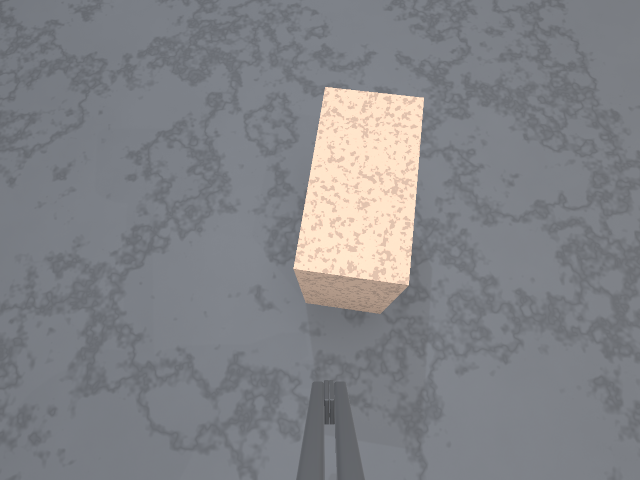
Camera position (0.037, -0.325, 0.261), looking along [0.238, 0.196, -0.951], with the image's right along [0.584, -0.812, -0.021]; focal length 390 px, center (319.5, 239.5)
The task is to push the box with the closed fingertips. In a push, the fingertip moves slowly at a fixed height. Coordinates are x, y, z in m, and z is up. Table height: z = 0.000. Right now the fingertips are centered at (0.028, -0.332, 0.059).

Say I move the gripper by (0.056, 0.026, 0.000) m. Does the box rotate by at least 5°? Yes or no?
No

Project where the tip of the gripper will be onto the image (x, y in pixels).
(350, 269)

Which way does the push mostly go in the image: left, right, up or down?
up

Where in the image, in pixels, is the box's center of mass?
(356, 215)

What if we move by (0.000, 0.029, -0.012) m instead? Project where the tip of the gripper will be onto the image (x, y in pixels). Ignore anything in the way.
(284, 355)

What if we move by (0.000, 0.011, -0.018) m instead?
(312, 376)

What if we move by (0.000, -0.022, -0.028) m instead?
(362, 413)

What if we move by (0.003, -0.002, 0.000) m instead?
(336, 389)

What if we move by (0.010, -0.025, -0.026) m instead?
(377, 401)

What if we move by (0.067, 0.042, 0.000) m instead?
(337, 237)

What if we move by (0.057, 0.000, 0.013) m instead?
(396, 292)
